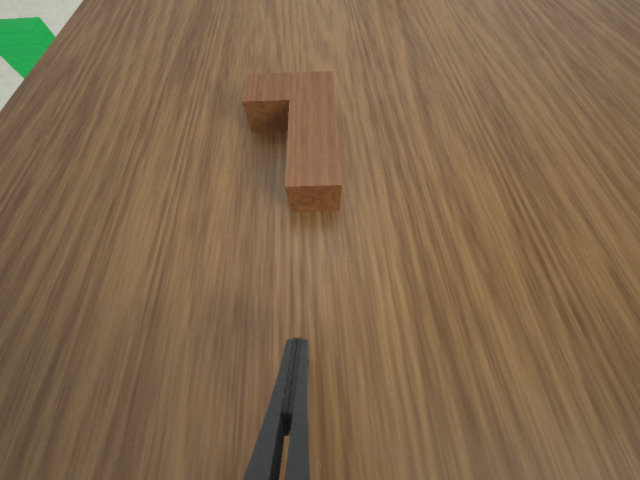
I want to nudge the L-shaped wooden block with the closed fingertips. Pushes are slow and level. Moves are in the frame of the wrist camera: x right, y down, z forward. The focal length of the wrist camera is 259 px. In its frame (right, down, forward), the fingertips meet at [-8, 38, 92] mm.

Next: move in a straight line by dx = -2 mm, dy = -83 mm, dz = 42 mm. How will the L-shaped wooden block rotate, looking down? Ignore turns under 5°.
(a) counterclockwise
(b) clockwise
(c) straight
c

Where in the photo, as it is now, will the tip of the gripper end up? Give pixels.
[302, 154]

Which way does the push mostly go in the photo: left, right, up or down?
up
